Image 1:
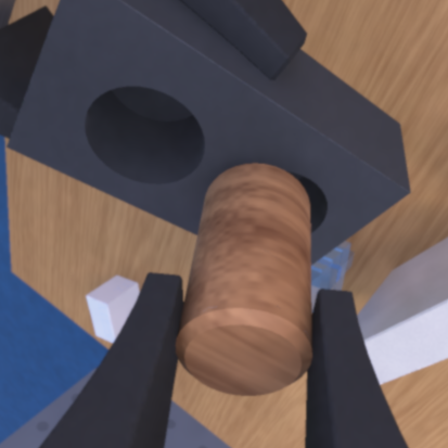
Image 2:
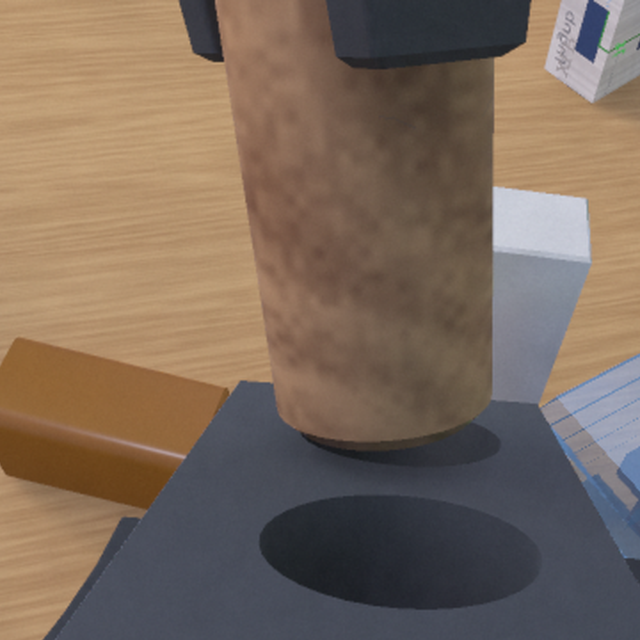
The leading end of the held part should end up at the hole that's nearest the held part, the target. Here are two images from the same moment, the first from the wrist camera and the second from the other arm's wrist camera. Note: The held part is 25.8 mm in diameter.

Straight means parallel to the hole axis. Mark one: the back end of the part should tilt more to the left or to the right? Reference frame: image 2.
right
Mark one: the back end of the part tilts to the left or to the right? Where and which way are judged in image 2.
left
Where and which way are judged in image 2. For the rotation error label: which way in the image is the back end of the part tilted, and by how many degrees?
Left, 8°
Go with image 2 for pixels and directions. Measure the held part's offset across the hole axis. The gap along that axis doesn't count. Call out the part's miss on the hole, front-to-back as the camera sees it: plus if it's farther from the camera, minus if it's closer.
-7.4 mm
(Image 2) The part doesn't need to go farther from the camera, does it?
Yes, it does.
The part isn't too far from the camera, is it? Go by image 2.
No, it isn't.
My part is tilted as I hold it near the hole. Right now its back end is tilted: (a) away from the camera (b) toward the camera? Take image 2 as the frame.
b
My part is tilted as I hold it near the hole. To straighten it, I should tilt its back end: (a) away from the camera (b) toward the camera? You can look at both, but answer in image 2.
a
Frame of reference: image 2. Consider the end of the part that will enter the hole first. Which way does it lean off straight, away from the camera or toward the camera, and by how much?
Away from the camera, 8°
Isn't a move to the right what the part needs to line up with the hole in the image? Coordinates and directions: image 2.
Yes
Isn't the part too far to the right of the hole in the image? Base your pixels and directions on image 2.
No
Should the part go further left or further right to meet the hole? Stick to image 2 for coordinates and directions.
right
